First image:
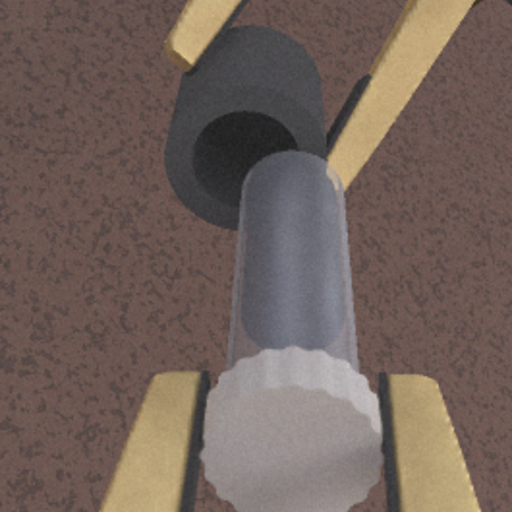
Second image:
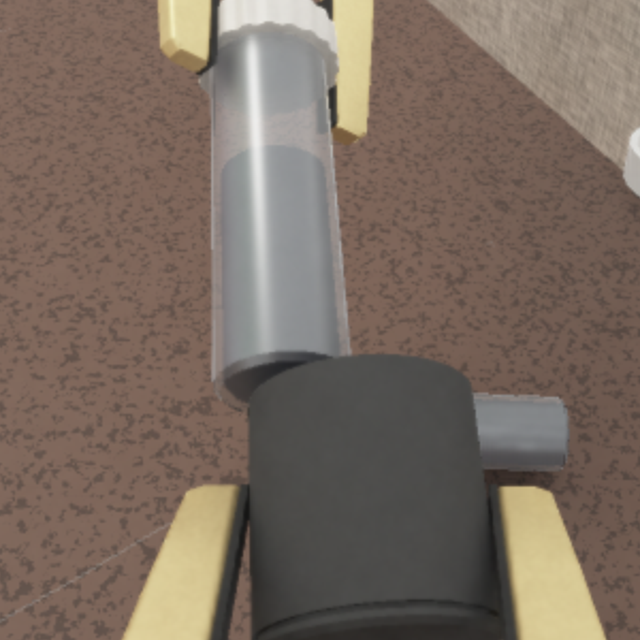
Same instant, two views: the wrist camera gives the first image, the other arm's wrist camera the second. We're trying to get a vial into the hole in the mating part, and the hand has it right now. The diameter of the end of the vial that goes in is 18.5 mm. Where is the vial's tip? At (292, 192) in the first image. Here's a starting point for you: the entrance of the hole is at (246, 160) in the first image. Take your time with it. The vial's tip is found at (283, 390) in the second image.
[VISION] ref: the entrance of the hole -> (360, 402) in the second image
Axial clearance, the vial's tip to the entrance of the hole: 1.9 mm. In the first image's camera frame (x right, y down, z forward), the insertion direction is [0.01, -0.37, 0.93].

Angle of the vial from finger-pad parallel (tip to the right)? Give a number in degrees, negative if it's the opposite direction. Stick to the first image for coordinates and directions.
-1.2
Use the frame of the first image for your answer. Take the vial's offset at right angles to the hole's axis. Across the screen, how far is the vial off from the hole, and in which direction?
9 mm to the right
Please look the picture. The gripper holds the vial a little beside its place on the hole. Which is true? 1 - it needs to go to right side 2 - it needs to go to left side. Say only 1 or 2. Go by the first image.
2
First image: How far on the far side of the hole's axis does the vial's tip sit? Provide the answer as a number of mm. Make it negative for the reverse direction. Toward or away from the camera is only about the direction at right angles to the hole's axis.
5
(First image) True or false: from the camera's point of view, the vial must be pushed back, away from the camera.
False
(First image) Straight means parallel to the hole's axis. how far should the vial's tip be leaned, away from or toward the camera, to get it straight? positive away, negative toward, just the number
+2.0°
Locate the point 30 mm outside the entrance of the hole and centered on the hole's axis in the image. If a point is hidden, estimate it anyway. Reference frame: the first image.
(239, 251)
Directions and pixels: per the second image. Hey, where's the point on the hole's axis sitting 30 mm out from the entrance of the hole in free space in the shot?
(346, 210)
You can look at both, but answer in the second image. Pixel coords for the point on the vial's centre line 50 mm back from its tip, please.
(269, 98)
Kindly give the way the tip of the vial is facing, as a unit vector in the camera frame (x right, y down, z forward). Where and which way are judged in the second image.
[0.10, 0.80, -0.60]
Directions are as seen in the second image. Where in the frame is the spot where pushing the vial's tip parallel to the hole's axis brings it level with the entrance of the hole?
(284, 403)
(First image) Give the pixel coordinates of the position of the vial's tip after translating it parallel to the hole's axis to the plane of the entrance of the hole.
(292, 187)
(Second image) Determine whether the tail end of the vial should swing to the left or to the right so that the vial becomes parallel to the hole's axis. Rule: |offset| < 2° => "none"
none
